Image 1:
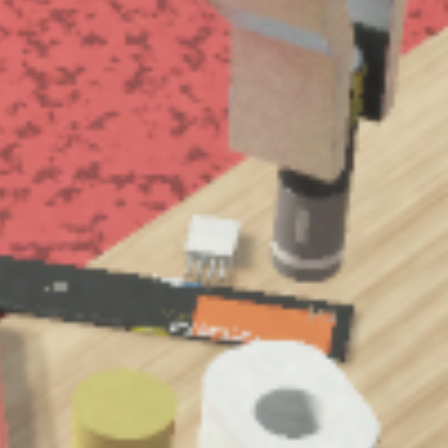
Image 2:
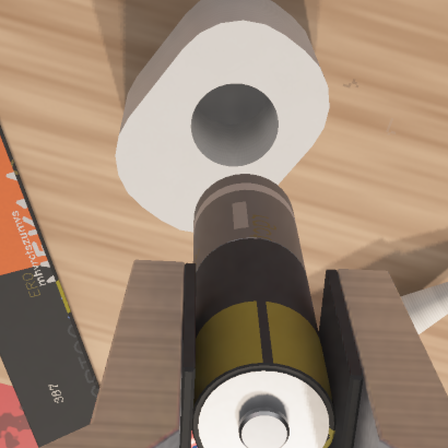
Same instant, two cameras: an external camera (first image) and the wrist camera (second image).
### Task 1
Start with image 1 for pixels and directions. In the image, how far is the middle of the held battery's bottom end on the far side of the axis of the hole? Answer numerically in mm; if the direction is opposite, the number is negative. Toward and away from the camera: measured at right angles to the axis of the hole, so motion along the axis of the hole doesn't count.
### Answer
0.1
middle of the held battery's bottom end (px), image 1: (306, 261)
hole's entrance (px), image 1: (291, 412)
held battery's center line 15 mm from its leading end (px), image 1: (312, 202)
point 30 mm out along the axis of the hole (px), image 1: (303, 302)
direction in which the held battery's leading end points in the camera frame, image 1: [-0.02, 0.74, 0.67]
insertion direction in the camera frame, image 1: [-0.02, 0.74, 0.67]
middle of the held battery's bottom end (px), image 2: (243, 219)
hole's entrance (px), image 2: (234, 125)
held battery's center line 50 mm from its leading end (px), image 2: (263, 426)
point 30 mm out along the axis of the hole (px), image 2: (240, 189)
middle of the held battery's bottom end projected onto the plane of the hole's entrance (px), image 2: (234, 126)
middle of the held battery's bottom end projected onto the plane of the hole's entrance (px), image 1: (290, 412)
